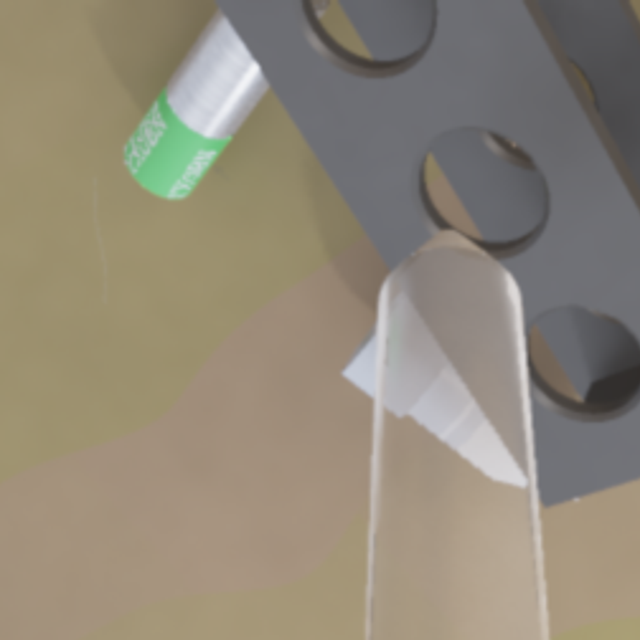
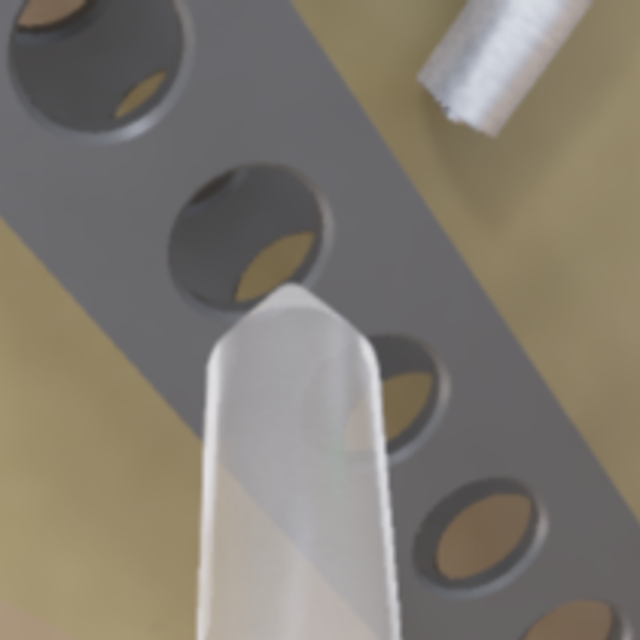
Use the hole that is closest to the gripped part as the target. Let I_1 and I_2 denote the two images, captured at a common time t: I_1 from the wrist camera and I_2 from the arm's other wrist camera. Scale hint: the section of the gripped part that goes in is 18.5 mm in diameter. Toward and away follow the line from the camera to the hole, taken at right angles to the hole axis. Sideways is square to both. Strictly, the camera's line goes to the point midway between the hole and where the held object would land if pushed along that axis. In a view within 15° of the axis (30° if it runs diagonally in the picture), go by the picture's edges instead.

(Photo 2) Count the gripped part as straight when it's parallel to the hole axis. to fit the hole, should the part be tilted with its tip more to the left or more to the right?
left

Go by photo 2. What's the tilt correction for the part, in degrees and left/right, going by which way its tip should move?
16.1° left
